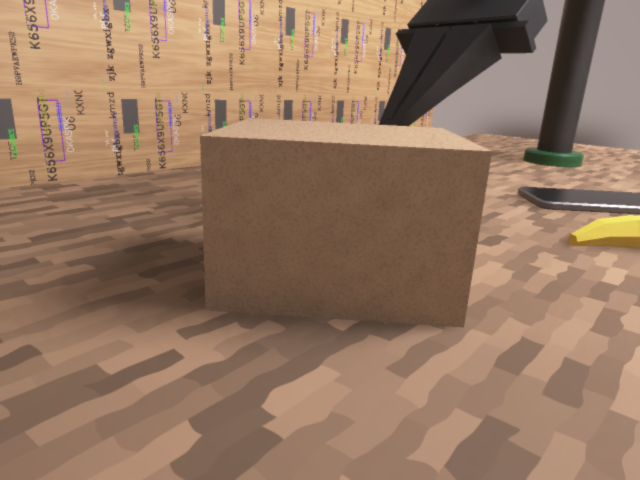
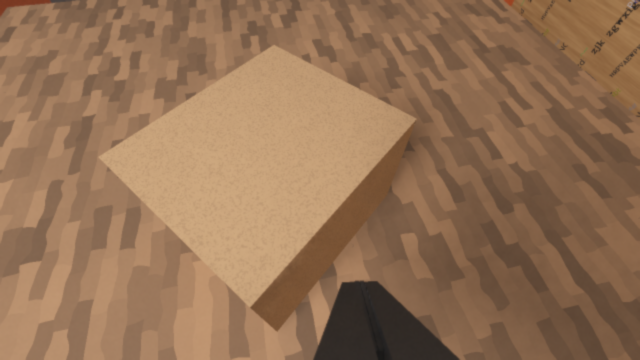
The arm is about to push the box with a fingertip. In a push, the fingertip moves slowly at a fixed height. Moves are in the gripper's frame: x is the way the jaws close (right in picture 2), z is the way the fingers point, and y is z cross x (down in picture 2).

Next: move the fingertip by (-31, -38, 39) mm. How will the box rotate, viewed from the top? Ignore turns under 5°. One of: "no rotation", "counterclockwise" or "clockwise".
no rotation

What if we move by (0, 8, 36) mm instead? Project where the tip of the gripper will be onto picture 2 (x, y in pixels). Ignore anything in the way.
(348, 261)

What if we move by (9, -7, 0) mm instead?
(381, 272)
